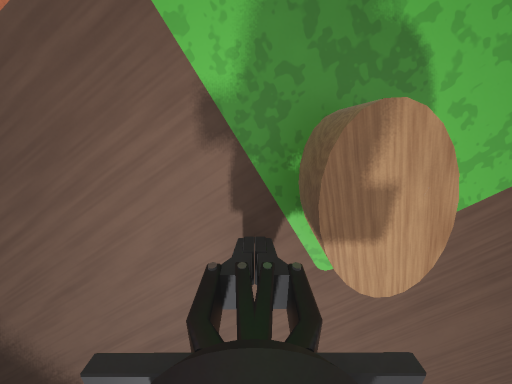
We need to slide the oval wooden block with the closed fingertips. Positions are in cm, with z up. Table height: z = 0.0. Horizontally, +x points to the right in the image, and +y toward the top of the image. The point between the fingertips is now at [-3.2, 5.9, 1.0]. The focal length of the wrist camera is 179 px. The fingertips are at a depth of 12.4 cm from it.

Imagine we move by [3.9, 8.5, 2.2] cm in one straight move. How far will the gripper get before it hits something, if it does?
About 2.4 cm

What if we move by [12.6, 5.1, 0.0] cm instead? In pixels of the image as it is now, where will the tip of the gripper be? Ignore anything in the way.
[463, 180]

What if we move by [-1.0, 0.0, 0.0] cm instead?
[240, 252]

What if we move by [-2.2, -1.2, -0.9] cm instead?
[226, 258]

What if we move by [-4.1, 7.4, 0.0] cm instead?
[181, 142]
